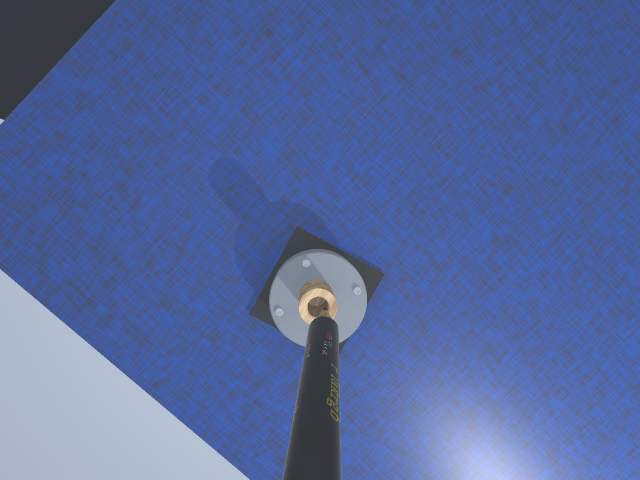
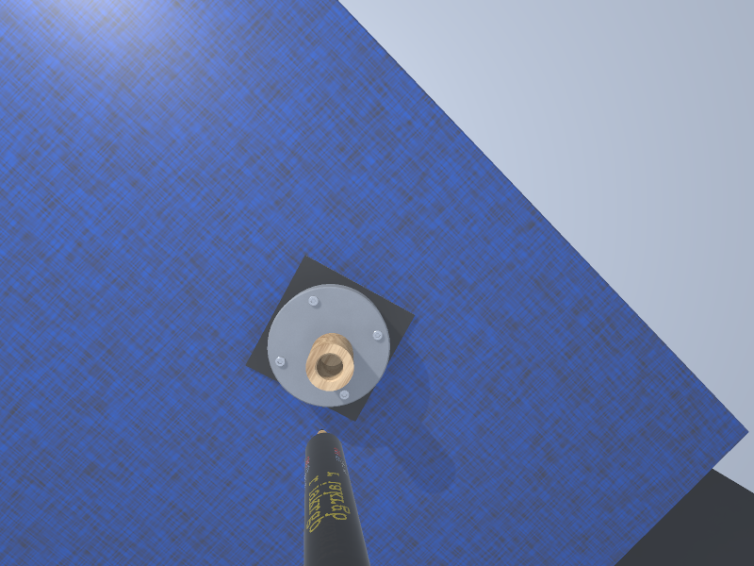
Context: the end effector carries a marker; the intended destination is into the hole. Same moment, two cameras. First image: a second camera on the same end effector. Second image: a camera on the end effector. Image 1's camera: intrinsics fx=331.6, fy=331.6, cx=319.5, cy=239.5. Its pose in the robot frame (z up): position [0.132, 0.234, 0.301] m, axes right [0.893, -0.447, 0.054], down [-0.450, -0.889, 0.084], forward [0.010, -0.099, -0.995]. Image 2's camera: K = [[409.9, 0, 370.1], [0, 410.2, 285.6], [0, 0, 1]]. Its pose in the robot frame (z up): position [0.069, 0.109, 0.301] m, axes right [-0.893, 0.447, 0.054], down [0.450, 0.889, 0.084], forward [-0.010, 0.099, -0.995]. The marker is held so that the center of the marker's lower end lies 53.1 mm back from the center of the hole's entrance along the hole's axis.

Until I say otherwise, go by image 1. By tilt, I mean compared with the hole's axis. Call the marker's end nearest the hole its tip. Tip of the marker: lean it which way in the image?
Left
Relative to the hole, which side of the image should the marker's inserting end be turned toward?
Left
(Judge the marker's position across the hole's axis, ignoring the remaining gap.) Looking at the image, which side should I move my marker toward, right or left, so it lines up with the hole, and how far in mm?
Left, 2 mm
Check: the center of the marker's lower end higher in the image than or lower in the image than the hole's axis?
Higher
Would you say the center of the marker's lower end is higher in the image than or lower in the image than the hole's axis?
Higher
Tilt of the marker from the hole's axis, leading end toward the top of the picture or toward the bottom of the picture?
Up
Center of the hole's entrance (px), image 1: (318, 307)
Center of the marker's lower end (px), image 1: (325, 308)
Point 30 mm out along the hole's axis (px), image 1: (320, 320)
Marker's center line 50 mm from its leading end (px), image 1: (321, 355)
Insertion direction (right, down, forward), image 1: [-0.05, -0.08, 0.99]
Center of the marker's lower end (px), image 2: (321, 430)
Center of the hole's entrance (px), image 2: (329, 367)
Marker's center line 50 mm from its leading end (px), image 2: (326, 475)
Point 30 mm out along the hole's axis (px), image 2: (327, 383)
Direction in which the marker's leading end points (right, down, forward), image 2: [-0.15, 0.03, 0.99]
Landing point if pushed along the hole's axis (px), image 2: (327, 391)
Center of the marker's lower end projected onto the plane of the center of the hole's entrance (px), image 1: (320, 287)
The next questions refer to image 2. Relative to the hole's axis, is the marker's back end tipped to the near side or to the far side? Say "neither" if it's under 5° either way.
Near side
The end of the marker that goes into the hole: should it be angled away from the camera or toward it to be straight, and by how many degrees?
Toward the camera, 7°
